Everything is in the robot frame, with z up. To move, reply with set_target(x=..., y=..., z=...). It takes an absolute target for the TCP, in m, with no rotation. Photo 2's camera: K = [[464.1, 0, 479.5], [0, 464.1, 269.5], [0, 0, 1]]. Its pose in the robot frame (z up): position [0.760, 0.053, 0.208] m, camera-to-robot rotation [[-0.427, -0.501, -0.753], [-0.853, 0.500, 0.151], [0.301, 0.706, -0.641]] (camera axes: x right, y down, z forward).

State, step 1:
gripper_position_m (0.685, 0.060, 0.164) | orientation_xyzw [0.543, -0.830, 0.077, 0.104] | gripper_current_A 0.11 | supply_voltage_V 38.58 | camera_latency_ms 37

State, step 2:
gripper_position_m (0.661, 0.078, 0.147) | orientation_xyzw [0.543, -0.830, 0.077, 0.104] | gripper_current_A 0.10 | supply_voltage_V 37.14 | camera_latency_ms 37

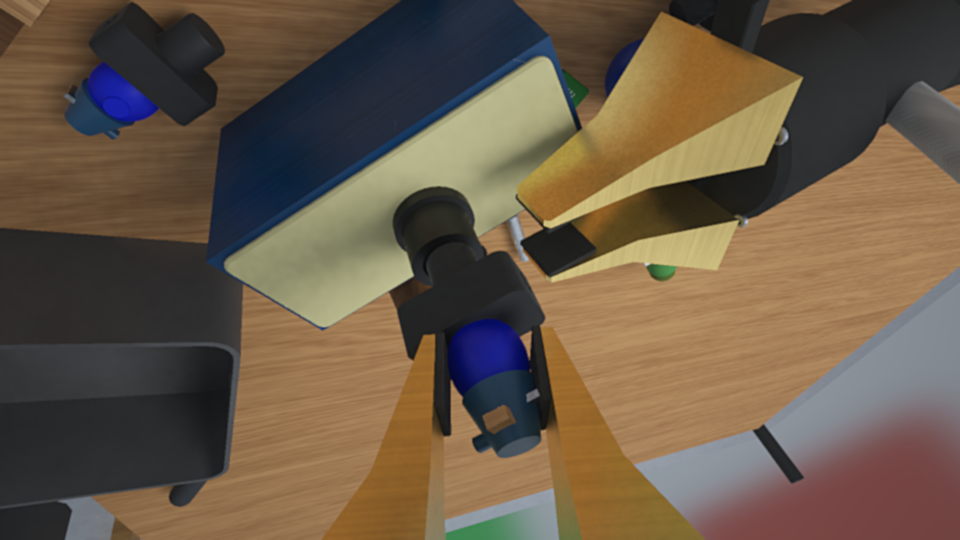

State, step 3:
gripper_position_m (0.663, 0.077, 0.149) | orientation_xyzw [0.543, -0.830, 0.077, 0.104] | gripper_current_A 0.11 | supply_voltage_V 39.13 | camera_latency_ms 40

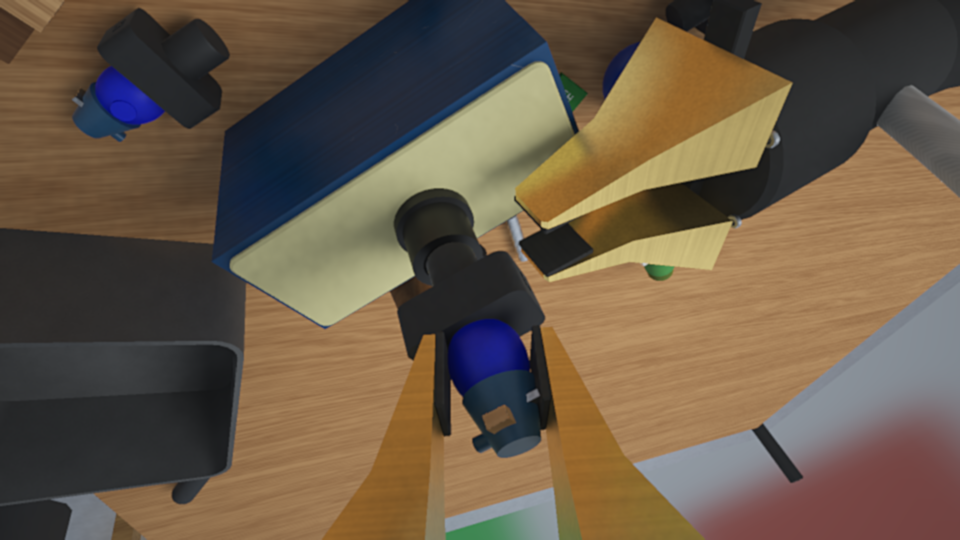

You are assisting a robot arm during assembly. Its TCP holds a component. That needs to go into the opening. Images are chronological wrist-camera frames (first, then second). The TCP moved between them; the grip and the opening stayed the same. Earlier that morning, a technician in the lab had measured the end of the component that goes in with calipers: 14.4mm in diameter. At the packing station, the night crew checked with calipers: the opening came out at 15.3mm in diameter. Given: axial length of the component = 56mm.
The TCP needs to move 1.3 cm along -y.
set_target(x=0.663, y=0.064, z=0.149)

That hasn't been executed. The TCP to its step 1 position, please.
set_target(x=0.685, y=0.060, z=0.164)

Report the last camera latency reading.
40 ms
